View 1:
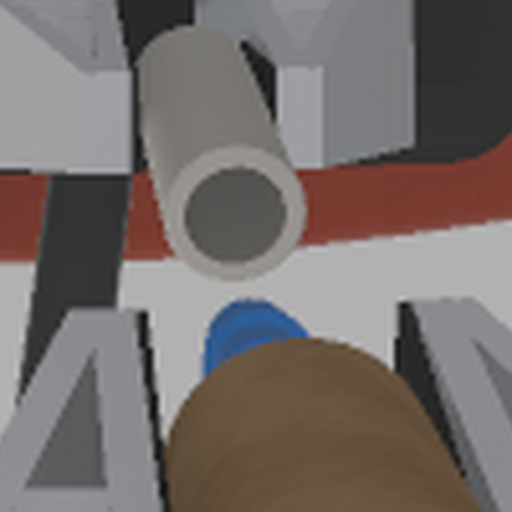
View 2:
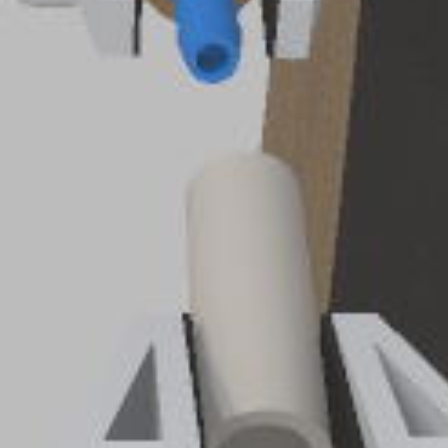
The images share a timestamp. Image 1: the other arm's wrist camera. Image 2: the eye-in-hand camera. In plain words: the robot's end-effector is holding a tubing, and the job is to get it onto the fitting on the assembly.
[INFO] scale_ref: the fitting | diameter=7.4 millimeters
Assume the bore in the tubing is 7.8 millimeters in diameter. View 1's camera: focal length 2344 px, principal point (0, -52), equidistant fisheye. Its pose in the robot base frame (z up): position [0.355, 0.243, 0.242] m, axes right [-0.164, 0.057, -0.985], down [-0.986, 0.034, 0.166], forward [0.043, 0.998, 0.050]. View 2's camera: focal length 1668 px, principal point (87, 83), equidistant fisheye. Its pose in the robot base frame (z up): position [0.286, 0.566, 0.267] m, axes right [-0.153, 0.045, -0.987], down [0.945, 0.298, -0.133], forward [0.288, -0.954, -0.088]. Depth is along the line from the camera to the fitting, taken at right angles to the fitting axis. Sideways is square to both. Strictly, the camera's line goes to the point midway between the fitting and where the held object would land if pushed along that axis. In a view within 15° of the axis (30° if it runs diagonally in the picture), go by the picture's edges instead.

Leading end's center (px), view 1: (235, 215)
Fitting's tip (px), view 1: (250, 340)
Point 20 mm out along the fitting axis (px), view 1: (222, 268)
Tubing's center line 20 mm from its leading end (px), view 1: (208, 135)
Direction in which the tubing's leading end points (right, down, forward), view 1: [0.02, 0.23, -0.97]
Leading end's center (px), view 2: (242, 195)
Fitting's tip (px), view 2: (212, 59)
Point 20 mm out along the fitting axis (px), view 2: (225, 145)
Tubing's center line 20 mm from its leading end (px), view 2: (254, 334)
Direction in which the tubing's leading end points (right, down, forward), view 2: [0.03, -0.54, 0.84]
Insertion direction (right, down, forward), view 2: [0.01, -0.43, 0.90]
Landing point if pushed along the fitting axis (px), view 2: (225, 83)
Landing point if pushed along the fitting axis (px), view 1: (272, 298)
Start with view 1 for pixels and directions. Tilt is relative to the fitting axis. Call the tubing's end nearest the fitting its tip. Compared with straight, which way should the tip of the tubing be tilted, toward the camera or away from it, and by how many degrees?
Toward the camera, 7°
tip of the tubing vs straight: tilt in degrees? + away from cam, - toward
+7°
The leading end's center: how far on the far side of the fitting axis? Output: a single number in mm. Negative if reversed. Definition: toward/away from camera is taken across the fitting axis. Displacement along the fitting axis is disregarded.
-2
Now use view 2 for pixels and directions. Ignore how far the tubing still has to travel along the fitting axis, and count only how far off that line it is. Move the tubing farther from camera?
No
